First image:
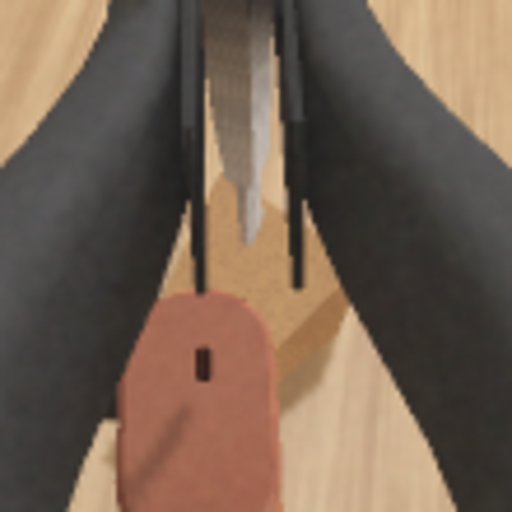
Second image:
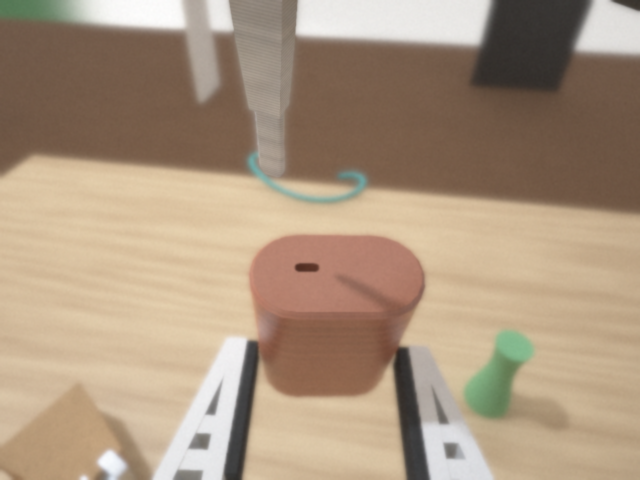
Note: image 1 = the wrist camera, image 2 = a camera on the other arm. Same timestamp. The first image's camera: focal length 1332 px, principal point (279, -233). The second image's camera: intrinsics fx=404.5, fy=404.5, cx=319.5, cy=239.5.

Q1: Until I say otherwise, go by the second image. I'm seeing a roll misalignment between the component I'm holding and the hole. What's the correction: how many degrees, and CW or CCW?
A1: 23° CCW

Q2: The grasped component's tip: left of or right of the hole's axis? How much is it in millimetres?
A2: Left, 4.6 mm

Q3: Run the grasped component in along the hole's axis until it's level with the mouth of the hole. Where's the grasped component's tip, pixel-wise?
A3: (276, 240)

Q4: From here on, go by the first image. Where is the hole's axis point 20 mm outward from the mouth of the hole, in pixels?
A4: (193, 240)

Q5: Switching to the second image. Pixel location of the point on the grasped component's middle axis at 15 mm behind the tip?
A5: (267, 61)

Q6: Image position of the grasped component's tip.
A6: (272, 173)

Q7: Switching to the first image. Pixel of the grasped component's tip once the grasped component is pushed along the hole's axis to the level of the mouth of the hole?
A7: (254, 316)

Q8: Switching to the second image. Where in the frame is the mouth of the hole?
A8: (307, 267)

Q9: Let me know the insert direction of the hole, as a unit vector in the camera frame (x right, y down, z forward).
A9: [-0.05, 0.62, 0.78]

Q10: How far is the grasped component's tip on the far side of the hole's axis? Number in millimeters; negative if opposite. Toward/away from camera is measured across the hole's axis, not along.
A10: 5.2

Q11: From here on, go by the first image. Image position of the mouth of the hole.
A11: (203, 364)

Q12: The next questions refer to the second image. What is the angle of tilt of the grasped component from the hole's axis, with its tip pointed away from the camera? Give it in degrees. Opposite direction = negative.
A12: 1

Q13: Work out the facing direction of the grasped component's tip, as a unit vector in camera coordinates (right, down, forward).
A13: [-0.06, 0.61, 0.79]

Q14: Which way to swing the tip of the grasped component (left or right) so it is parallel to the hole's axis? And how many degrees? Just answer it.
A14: 0°

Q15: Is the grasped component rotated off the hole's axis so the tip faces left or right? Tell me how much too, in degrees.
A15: 0°

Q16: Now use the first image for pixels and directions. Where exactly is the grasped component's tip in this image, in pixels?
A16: (251, 233)

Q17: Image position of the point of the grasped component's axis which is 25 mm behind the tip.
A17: (239, 53)

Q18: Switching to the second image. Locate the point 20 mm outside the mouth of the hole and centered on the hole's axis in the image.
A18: (311, 163)
